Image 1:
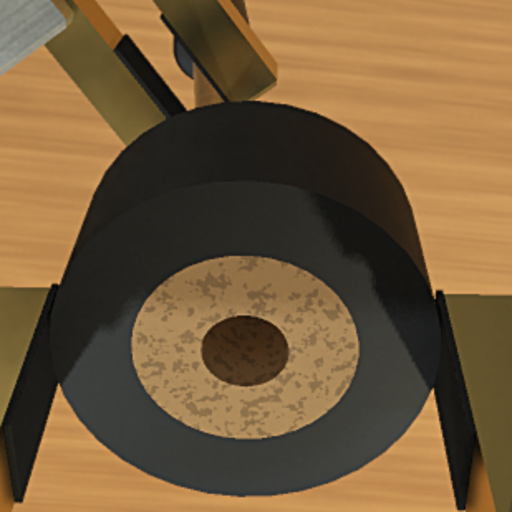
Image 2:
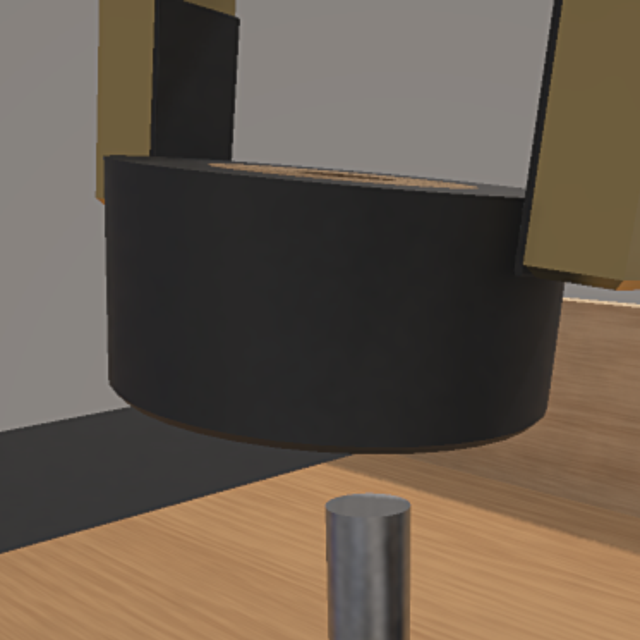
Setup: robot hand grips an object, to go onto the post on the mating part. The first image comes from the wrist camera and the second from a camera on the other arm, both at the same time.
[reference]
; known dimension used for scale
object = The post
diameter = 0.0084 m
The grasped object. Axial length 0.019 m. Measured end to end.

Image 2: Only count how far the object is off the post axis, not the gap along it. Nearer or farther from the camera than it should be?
nearer
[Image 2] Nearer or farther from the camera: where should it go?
farther
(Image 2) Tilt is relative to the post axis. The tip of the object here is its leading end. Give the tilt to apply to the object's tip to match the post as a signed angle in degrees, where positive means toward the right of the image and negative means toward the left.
+5°
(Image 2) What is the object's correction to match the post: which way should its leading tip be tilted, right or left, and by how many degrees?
Right, 5 degrees
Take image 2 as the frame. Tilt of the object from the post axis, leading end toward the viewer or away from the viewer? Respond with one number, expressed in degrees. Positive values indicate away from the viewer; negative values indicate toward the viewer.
4
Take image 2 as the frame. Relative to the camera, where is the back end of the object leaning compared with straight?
Toward the camera
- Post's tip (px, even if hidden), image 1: (231, 219)
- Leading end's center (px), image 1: (251, 247)
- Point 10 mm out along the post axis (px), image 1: (236, 262)
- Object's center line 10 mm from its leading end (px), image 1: (248, 297)
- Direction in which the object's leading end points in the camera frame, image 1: [0.01, -0.38, 0.92]
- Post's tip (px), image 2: (367, 504)
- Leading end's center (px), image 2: (331, 390)
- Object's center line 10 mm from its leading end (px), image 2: (338, 281)
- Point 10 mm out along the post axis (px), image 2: (367, 403)
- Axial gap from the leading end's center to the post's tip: 11.4 mm
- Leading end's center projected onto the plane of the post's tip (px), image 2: (334, 509)
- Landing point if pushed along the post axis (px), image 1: (244, 198)
